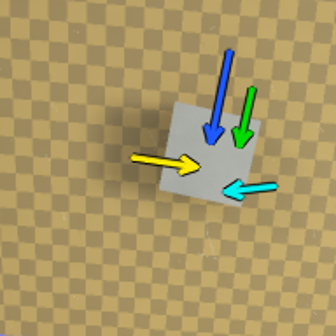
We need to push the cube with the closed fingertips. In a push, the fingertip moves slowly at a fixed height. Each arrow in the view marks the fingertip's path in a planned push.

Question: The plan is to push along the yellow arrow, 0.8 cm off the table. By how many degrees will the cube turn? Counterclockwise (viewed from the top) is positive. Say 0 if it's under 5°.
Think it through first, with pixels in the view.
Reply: The push goes from (133, 157) to (196, 167).
In the view, it goes mostly right.
The center of mass is at (208, 154).
The push's line passes below the center of mass.
Pushing right, below the center of mass, turns it counterclockwise.
Answer: 14
